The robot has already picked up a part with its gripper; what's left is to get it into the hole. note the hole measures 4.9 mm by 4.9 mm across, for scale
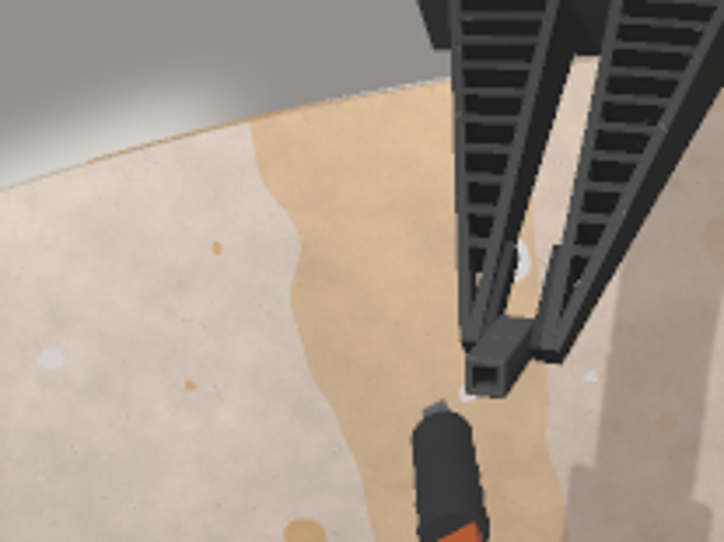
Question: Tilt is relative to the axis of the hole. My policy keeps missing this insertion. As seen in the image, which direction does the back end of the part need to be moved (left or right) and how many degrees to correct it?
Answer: Left, 21.8 degrees

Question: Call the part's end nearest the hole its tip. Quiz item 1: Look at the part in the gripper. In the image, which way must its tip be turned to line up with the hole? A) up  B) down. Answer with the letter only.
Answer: A

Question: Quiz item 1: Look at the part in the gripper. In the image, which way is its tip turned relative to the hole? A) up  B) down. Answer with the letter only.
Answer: B

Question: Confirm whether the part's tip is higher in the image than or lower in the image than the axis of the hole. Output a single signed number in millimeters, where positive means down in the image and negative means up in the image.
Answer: -0.3

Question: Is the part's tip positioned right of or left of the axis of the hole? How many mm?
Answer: Left, 3.3 mm

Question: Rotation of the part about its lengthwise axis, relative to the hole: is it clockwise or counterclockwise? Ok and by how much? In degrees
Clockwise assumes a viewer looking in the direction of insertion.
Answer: Unclear from this view: probably between 5.0 deg counterclockwise and 45.0 deg counterclockwise. I'd look again from closer, or from another side.
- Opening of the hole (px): (484, 378)
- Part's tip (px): (438, 413)
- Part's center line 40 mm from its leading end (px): (452, 523)
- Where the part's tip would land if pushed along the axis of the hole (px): (468, 375)
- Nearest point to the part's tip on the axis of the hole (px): (456, 417)
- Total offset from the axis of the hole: 3.3 mm
